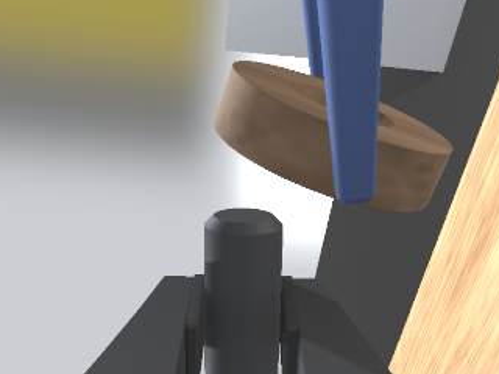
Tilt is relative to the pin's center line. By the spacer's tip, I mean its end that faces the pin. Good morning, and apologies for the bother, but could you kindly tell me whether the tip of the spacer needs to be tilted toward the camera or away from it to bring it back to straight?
Toward
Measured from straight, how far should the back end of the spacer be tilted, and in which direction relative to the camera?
5°, away from the camera
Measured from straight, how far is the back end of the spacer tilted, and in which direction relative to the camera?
5°, toward the camera
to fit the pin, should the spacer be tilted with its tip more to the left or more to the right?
right
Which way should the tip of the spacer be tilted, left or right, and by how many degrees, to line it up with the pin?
Right, 18 degrees
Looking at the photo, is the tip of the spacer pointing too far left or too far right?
It's pointing too far left.
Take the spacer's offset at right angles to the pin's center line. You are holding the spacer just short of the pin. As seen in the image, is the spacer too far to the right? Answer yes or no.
Yes
